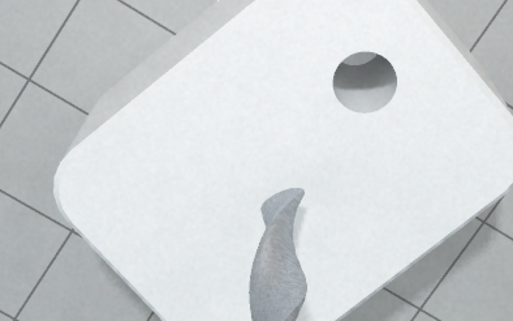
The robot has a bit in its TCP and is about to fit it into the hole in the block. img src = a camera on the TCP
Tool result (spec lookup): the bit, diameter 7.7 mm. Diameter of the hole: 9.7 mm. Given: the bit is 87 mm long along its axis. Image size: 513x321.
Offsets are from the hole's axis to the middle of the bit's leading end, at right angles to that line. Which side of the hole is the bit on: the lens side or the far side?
the far side
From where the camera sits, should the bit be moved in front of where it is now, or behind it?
in front
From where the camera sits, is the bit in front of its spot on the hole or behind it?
behind
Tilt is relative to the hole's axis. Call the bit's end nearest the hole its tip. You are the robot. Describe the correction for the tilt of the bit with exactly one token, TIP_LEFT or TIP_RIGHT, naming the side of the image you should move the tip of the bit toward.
TIP_LEFT
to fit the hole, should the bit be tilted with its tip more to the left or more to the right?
left
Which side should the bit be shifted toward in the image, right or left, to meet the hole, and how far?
Right, 14 mm
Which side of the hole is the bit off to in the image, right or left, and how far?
Left, 14 mm
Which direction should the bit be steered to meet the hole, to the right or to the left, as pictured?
It should be steered to the right.
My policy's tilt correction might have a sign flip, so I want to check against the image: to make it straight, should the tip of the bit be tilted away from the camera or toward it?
The tip should be tilted away from the camera.
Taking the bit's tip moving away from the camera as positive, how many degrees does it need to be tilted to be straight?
17°
